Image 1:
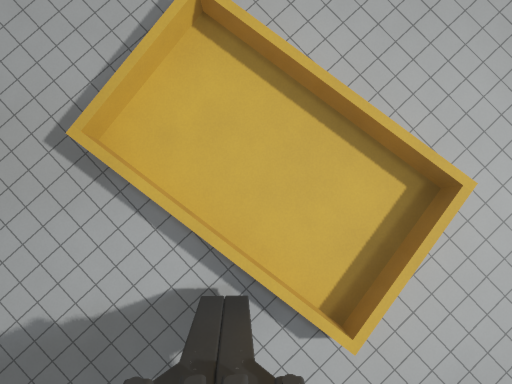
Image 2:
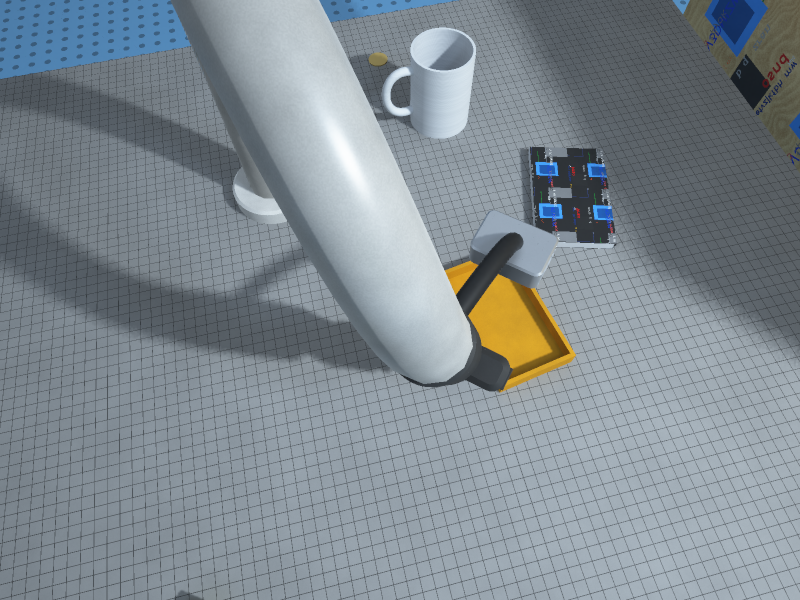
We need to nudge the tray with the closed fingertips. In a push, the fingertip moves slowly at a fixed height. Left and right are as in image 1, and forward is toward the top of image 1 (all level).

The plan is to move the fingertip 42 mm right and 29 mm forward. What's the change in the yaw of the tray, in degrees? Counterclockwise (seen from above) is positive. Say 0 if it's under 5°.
27

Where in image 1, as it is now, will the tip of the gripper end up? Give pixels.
(332, 241)

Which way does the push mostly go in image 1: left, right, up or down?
right

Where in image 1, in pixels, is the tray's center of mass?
(270, 163)

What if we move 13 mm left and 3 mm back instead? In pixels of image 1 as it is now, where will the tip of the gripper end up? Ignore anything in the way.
(191, 323)

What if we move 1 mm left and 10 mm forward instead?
(222, 290)

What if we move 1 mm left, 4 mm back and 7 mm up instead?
(220, 332)

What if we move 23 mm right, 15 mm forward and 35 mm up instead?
(295, 297)
